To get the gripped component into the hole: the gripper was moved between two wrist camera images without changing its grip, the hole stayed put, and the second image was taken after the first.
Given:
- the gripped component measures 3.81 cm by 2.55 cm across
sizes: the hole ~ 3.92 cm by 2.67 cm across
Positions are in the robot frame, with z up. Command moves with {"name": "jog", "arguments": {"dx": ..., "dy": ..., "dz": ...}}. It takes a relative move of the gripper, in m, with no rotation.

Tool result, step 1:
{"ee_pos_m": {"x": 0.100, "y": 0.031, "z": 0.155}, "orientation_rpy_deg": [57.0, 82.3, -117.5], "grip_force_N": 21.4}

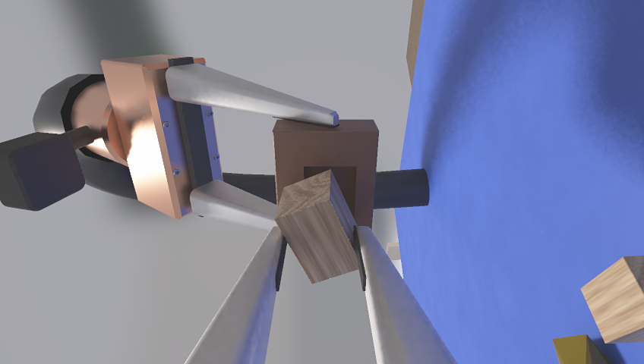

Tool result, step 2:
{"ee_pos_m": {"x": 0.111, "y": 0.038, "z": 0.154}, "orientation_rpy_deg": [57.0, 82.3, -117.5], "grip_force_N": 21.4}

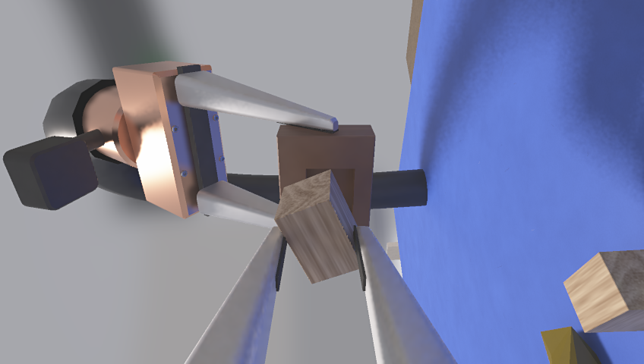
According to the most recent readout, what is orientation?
[57.0, 82.3, -117.5]
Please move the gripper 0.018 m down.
{"name": "jog", "arguments": {"dx": 0.000, "dy": 0.000, "dz": -0.018}}
